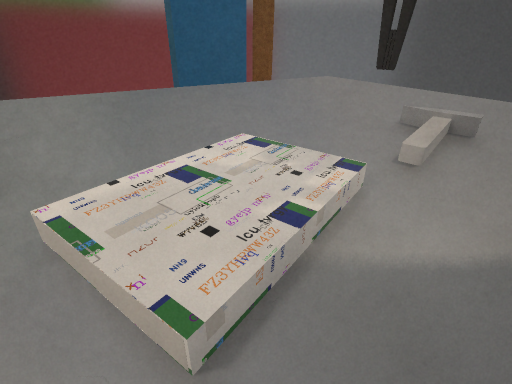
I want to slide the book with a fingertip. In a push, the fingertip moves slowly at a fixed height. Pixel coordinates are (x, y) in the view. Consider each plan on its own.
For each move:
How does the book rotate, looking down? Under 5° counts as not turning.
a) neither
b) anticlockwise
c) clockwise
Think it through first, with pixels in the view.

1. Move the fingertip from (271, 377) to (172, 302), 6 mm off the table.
Center of mass: (229, 196)
Looking along the push, its line passes 92 mm left of the center of mass.
Pushing on the left turns it clockwise.
Answer: c

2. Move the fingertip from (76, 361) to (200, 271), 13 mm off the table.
Center of mass: (229, 196)
Looking along the push, its line passes 47 mm right of the center of mass.
Pushing on the right turns it counterclockwise.
Answer: b

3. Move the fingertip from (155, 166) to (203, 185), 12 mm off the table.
Center of mass: (229, 196)
Looking along the push, its line passes 1 mm left of the center of mass.
That leaves almost no lever to turn it.
Answer: a

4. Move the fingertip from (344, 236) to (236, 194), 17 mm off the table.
Center of mass: (229, 196)
Looking along the push, its line passes 2 mm left of the center of mass.
That leaves almost no lever to turn it.
Answer: a

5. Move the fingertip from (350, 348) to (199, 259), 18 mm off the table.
Center of mass: (229, 196)
Looking along the push, its line passes 71 mm left of the center of mass.
Pushing on the left turns it clockwise.
Answer: c

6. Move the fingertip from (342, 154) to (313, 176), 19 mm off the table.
Center of mass: (229, 196)
Looking along the push, its line passes 43 mm left of the center of mass.
Pushing on the left turns it clockwise.
Answer: c
